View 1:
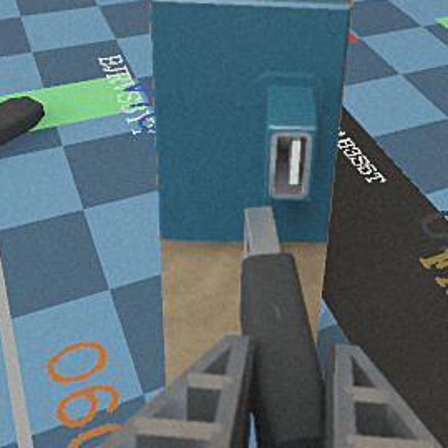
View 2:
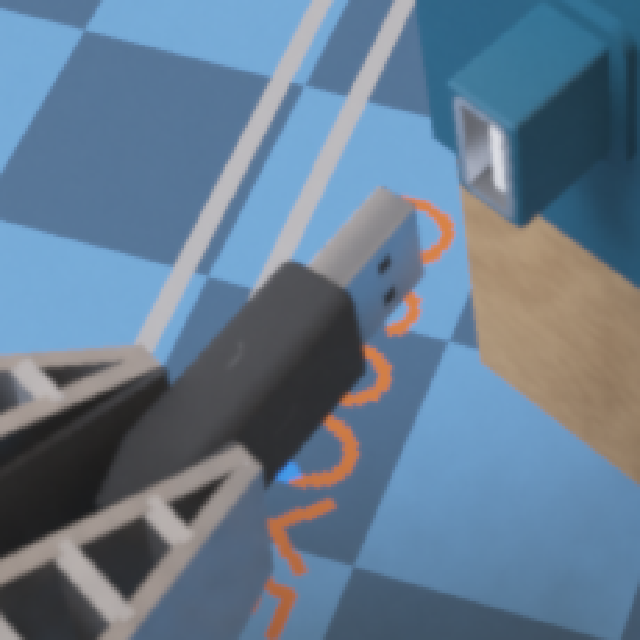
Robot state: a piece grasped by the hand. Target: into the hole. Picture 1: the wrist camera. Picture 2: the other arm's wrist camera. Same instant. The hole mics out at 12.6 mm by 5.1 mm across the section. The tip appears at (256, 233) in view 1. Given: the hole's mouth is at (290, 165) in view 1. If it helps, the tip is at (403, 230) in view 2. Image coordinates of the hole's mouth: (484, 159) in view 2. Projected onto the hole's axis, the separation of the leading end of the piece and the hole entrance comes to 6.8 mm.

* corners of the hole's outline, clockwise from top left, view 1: (277, 135), (306, 136), (302, 194), (273, 193)
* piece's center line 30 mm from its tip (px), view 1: (284, 386)
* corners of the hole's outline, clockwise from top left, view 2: (460, 103), (500, 132), (507, 212), (469, 184)
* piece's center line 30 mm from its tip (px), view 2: (208, 451)
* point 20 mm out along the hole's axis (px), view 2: (333, 291)
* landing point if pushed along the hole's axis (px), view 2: (451, 188)
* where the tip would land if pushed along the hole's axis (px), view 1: (257, 206)
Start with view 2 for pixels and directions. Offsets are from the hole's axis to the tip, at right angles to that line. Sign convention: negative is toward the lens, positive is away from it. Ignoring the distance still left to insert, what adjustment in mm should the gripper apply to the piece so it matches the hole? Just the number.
-10.7
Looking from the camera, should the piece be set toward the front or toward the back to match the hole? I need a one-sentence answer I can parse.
It should be set toward the front.
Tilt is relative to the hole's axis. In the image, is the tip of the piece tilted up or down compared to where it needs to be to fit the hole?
up
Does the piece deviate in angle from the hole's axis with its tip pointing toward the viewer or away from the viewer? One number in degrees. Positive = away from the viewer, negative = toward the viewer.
+5.0
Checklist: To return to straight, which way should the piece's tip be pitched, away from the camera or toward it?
The tip should be pitched 5.0° toward the camera.
